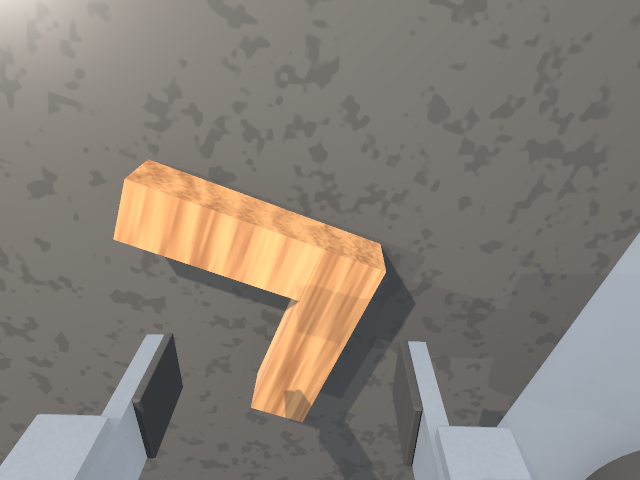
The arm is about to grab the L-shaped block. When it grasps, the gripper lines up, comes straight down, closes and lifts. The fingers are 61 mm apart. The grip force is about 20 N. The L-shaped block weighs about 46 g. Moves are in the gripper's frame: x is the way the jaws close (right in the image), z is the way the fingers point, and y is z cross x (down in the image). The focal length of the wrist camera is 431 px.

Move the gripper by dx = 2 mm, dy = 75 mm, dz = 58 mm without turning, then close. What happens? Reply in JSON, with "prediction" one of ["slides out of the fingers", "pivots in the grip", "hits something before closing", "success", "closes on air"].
{"prediction": "success"}
